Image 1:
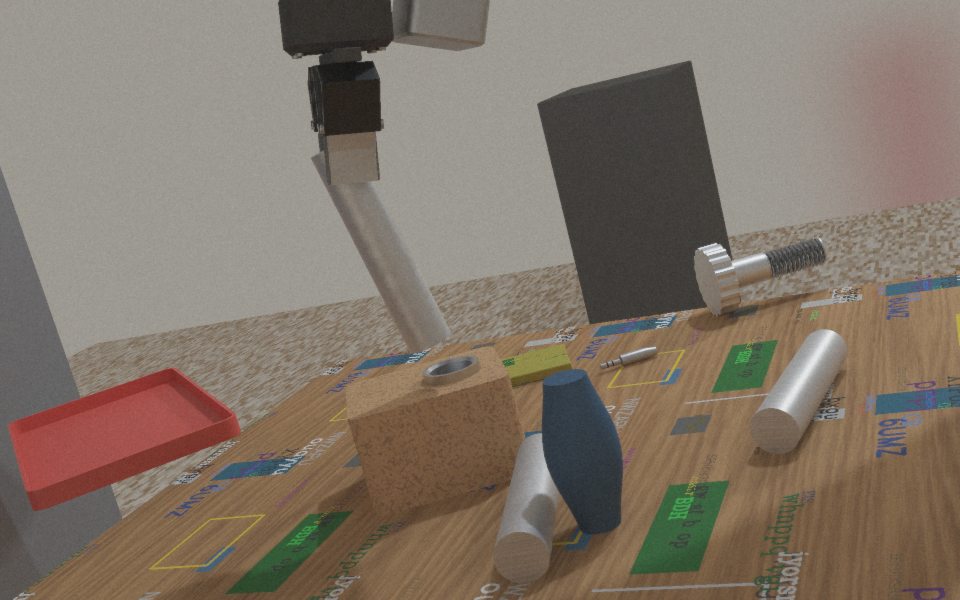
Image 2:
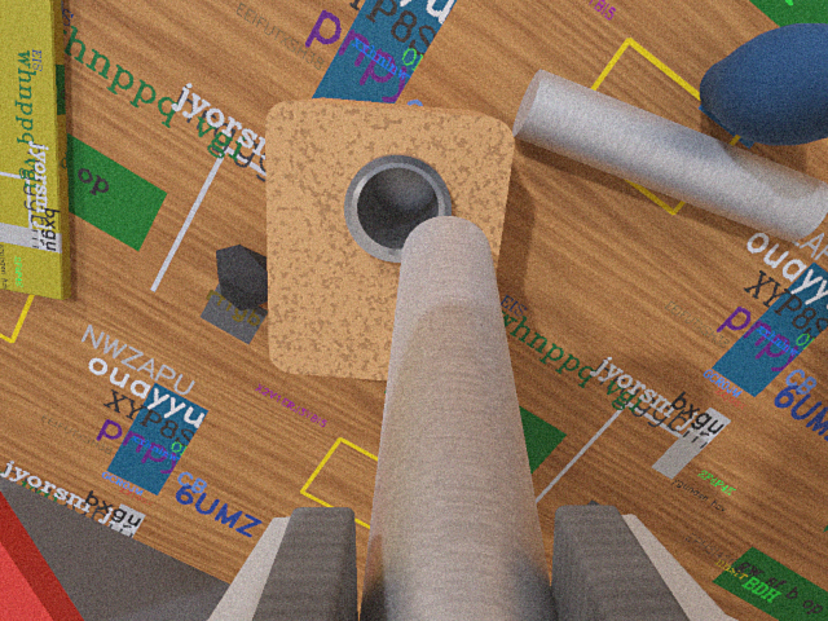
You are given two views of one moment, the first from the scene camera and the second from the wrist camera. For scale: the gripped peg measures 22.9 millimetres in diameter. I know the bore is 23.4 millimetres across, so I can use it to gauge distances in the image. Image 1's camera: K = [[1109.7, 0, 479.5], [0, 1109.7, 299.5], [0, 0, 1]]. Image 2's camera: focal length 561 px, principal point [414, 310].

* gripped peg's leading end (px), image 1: [430, 342]
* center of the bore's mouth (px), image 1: [450, 366]
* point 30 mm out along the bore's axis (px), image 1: [435, 311]
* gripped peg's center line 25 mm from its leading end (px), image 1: [408, 298]
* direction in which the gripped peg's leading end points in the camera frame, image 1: [0.43, 0.88, 0.22]
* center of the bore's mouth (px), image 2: [397, 210]
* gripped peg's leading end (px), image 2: [446, 257]
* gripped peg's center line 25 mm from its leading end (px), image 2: [448, 309]
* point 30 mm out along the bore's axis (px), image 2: [392, 236]
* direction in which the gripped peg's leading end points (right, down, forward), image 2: [0.04, -0.54, 0.84]
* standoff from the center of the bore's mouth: 18.5 mm
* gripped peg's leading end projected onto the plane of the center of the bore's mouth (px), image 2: [444, 239]
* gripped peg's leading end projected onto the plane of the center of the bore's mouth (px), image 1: [439, 376]
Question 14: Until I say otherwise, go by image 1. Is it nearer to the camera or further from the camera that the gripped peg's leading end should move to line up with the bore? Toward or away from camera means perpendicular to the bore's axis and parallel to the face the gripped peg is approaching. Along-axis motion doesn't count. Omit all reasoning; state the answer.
further
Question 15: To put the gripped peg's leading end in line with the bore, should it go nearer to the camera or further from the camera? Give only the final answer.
further
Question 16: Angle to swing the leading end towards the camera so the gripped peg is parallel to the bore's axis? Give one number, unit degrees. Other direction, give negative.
0
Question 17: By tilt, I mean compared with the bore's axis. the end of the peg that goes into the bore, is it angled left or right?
right
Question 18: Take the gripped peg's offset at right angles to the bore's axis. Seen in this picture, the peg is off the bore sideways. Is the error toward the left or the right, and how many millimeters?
Toward the left, 6.8 mm
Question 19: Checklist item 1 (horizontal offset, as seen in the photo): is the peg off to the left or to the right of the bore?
Left
